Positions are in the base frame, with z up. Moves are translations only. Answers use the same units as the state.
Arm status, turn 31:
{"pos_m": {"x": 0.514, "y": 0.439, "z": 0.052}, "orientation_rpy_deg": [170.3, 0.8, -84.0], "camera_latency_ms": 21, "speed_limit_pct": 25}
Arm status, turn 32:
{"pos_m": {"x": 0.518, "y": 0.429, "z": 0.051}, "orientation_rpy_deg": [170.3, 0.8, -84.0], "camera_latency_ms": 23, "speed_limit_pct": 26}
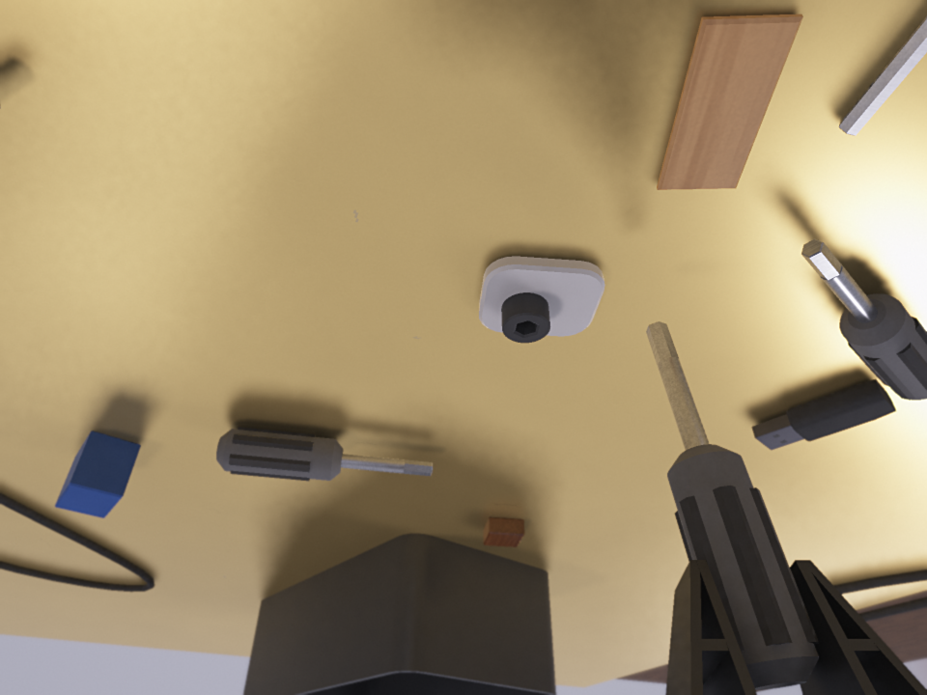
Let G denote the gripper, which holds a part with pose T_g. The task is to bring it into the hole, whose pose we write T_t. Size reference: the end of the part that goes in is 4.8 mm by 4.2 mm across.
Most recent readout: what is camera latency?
23 ms
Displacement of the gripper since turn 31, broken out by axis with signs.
{"x": 0.004, "y": -0.010, "z": -0.001}
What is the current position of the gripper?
{"x": 0.518, "y": 0.429, "z": 0.051}
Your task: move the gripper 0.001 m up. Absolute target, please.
{"x": 0.518, "y": 0.429, "z": 0.052}
